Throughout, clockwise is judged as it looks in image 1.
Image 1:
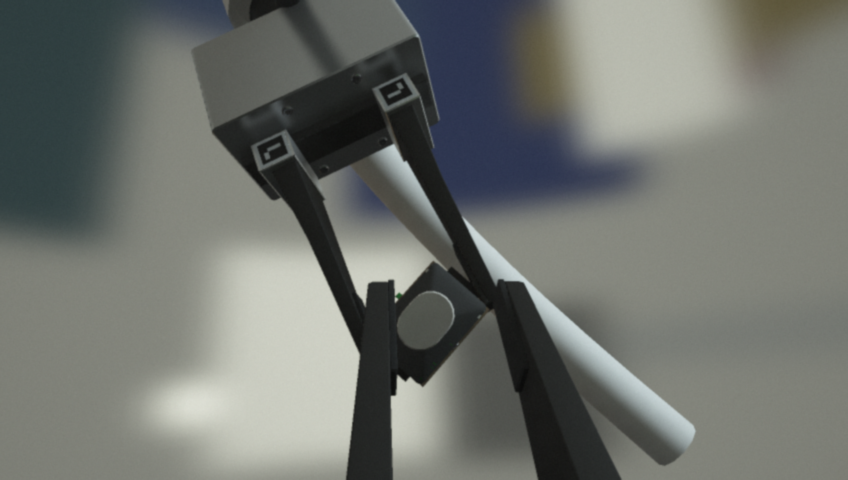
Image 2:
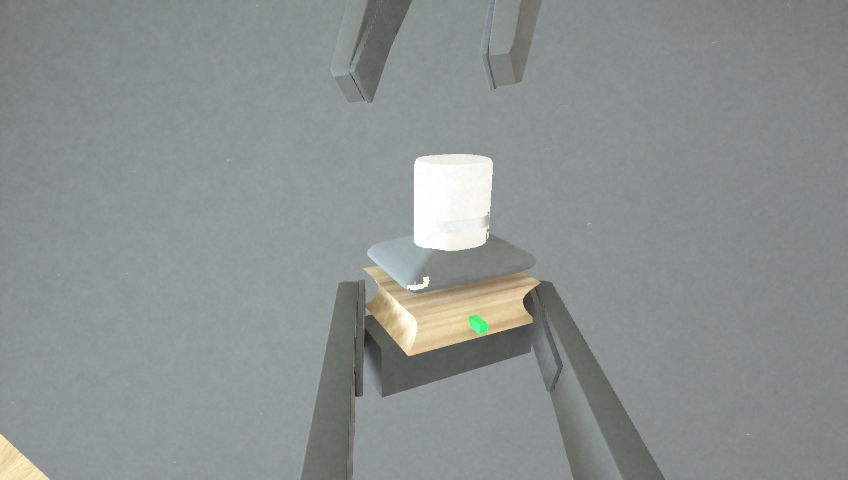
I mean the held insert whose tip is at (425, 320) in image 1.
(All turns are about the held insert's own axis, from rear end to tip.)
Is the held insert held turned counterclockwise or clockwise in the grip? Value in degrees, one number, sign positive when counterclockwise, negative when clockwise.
22
